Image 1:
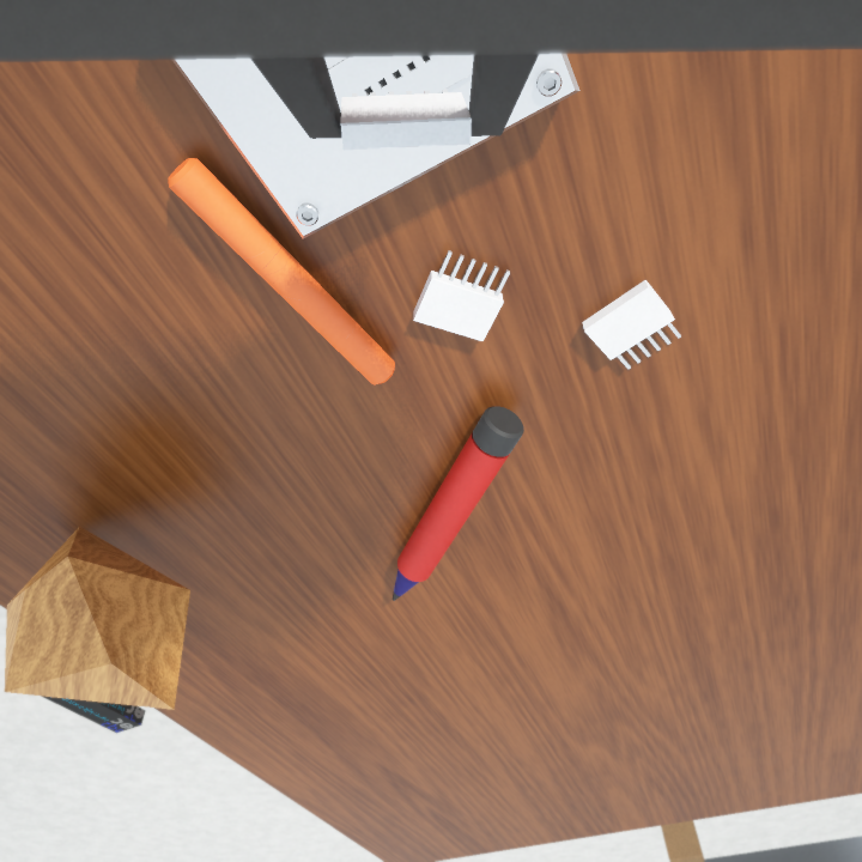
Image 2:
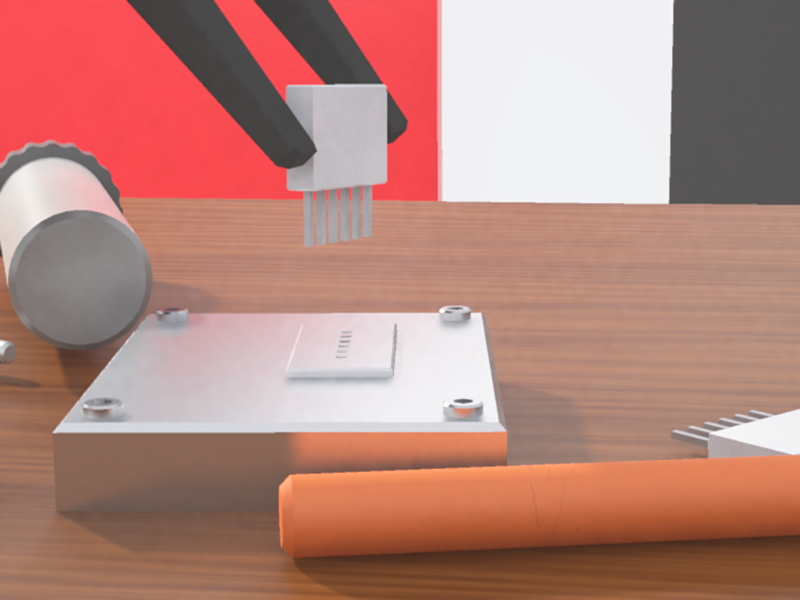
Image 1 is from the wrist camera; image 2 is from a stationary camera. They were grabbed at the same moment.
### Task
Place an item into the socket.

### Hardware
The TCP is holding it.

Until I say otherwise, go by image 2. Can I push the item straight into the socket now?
No. Tilt the item's back end 3.6 deg nearer to the camera, pivoting on its leading end. Twist it 27.2 deg anticlockwise, as seen from its back end. Shift the item 0.6 mm to the right and 0.7 mm further from the camera. Then guide it straight in.
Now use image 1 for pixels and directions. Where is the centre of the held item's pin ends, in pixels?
[399, 94]
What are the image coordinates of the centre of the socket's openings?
[404, 70]
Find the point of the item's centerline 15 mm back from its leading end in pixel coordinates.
[404, 118]
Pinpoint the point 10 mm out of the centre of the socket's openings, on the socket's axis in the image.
[404, 85]
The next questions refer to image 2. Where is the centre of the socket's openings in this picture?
[344, 343]
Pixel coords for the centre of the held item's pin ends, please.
[339, 241]
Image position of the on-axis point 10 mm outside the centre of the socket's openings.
[343, 279]
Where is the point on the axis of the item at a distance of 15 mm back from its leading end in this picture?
[338, 140]
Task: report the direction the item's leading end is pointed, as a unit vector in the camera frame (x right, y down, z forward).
[0.00, 0.99, 0.12]
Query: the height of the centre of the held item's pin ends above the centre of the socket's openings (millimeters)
15.9
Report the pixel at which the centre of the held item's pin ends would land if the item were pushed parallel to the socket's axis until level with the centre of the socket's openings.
[340, 344]
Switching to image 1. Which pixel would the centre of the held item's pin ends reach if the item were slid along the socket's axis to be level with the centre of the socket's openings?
[400, 69]
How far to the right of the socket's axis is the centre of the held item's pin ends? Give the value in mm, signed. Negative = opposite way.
-0.9
